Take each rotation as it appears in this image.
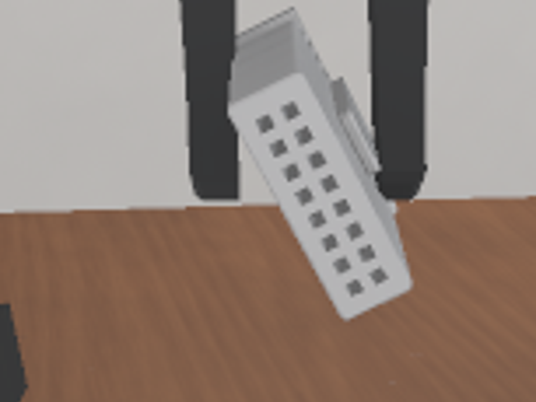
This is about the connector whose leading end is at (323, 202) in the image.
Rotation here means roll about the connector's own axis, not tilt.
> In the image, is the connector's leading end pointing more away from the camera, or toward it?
Toward
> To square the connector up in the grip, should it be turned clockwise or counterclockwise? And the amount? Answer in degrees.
Clockwise, 26.9 degrees
